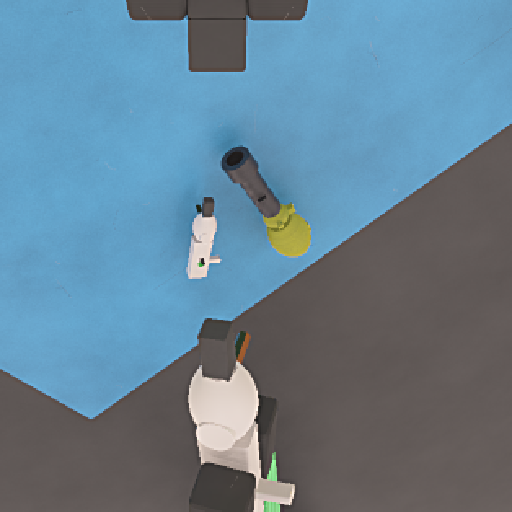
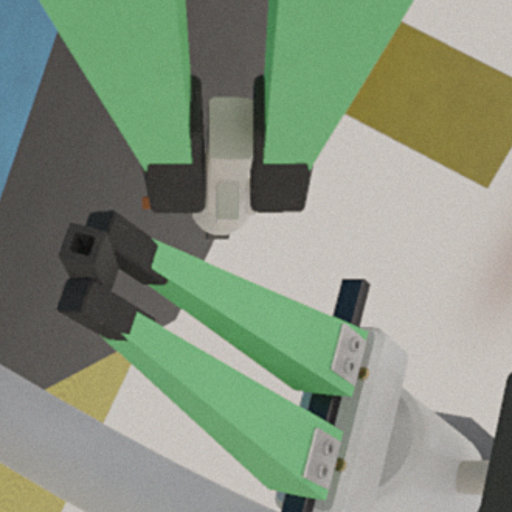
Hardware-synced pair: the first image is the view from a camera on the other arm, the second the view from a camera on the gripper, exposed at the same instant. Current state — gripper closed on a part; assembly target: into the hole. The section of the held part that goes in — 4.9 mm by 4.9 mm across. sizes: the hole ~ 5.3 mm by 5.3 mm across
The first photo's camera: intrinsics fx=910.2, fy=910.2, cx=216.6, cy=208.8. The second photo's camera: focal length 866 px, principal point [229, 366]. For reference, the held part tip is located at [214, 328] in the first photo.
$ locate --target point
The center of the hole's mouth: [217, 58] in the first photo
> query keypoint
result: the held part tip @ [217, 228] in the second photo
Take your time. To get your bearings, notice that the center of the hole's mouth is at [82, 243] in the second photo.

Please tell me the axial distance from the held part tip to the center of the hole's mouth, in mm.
29.8 mm

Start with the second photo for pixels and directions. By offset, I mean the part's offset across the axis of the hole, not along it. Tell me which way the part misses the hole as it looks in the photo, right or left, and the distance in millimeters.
Right, 29.6 millimeters

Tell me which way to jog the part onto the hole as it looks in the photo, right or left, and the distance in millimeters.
Left, 29.6 millimeters

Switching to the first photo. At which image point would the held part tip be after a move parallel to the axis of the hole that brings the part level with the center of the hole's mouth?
[214, 186]

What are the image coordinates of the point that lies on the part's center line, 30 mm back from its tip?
[229, 449]

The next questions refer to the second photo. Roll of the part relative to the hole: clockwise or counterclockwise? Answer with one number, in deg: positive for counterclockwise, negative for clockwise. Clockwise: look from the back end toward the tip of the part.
16

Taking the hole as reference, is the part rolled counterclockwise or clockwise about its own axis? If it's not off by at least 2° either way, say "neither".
counterclockwise

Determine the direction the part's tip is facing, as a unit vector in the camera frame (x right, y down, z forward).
[-0.06, 0.14, 0.99]

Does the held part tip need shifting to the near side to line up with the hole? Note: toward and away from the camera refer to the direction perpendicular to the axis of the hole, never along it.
no

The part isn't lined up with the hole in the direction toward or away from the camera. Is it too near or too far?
Too near

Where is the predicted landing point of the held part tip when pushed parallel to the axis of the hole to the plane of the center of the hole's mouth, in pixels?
[219, 279]

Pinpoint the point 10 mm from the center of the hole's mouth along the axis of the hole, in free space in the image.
[74, 227]

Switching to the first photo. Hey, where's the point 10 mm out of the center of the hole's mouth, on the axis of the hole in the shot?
[217, 107]

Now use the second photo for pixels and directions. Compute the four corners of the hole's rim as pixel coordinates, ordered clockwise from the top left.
[75, 231], [96, 236], [89, 256], [68, 251]

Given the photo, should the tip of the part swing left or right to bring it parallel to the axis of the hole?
right

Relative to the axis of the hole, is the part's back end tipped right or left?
right

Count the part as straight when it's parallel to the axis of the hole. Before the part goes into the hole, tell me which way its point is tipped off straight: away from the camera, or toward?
Away

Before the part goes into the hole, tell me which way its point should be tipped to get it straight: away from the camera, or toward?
Toward

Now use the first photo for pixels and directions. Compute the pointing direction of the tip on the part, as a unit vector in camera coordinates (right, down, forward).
[-0.09, -0.81, -0.59]

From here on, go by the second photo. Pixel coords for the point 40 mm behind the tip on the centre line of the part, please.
[227, 152]

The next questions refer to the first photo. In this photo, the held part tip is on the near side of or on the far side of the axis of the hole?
near side

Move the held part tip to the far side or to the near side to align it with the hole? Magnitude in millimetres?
far side, 34.1 mm

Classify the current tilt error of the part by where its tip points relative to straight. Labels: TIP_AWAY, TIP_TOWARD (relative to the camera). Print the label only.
TIP_AWAY

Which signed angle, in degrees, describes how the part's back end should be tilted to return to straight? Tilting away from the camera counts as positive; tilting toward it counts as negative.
+5°
